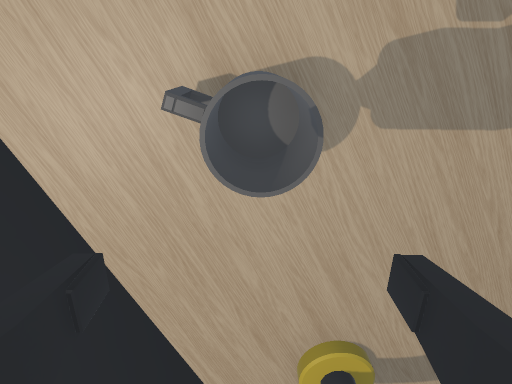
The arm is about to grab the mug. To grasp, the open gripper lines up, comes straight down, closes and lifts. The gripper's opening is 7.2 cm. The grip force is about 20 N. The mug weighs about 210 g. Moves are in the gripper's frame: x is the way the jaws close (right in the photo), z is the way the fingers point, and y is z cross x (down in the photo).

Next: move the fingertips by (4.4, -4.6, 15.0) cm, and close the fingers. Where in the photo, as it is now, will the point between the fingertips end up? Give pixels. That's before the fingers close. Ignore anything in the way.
(319, 70)

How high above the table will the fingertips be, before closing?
6.6 cm

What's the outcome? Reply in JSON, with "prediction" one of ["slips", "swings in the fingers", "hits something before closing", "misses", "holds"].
{"prediction": "hits something before closing"}

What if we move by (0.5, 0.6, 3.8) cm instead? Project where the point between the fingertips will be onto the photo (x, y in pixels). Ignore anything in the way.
(262, 224)

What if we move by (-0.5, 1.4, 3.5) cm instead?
(236, 245)

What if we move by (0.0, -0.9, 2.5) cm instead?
(249, 199)

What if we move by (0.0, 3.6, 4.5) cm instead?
(249, 279)
